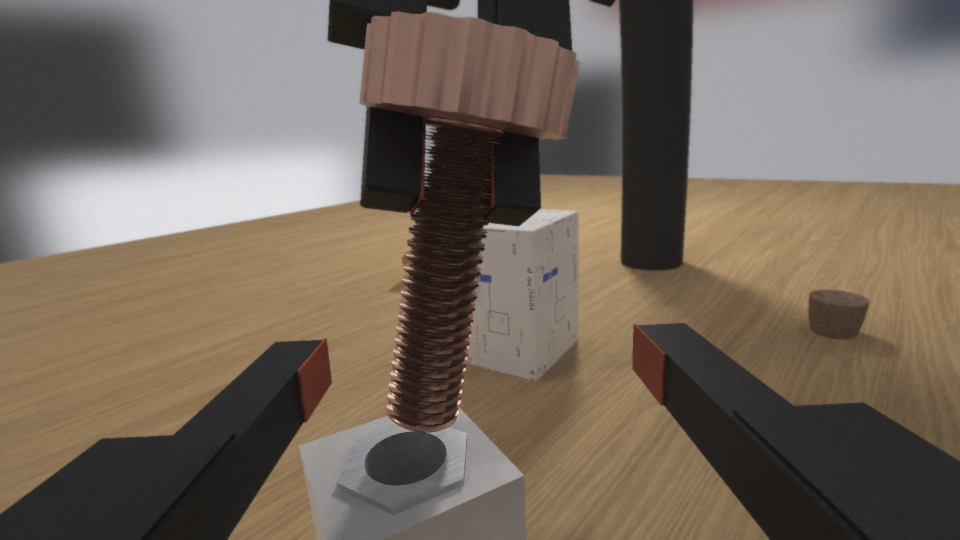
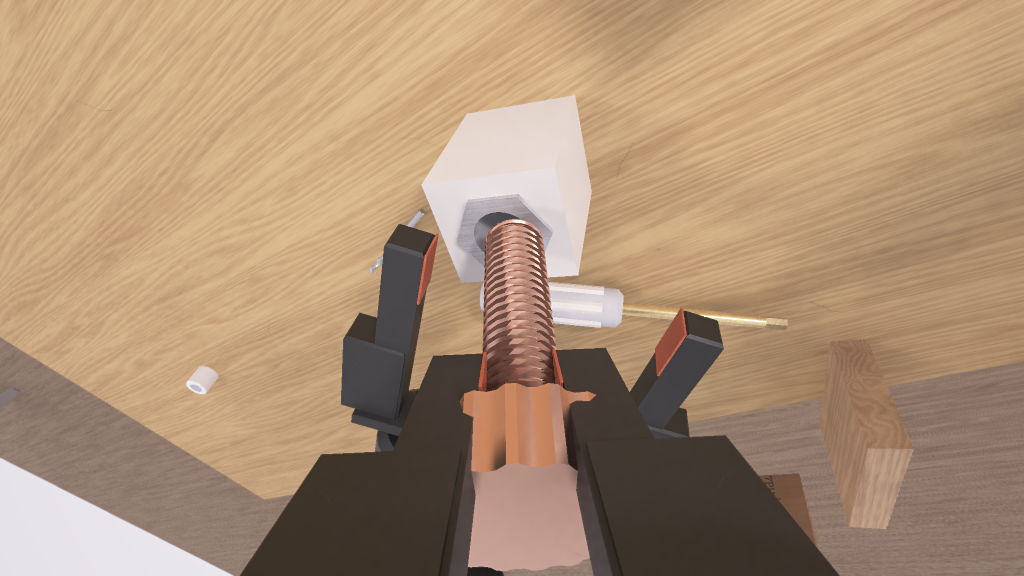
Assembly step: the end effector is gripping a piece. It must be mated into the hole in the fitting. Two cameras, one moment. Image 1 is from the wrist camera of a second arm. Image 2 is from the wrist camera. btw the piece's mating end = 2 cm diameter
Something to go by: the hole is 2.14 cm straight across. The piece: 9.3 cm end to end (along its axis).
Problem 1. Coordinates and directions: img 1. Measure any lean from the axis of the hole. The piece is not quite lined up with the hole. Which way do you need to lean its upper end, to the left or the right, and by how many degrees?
To the left, 13°
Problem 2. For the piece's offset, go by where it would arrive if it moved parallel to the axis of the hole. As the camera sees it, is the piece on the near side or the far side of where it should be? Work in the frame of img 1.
the far side
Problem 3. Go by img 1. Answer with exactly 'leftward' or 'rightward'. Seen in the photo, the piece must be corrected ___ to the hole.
leftward
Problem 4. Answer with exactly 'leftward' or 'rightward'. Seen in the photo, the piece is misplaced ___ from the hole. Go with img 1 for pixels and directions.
rightward
